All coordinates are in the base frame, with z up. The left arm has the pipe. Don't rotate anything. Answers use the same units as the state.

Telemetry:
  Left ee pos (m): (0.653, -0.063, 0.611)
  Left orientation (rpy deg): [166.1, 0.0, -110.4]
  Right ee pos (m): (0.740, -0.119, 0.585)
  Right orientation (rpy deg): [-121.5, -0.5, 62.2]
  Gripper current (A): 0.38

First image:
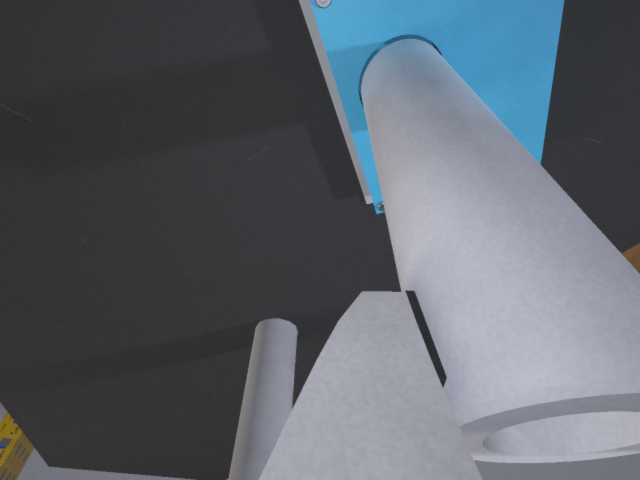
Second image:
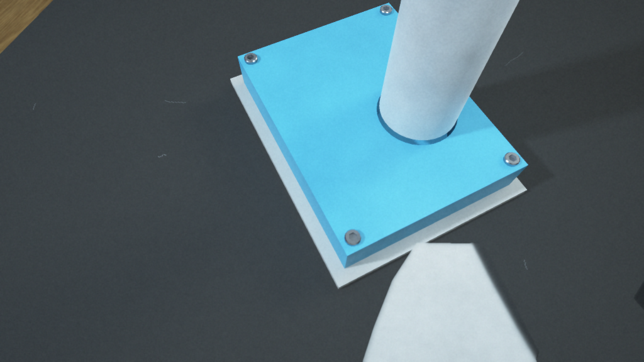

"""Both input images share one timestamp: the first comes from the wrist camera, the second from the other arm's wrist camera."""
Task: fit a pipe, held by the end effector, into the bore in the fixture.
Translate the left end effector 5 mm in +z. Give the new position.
(0.653, -0.063, 0.616)
